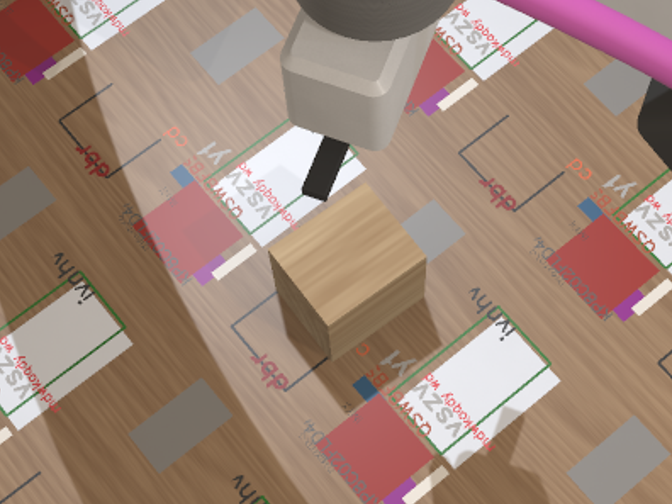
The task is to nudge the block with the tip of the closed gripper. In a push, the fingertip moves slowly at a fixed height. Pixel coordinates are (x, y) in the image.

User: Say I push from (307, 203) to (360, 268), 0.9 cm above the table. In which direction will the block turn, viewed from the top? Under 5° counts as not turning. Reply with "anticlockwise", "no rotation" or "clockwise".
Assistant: clockwise
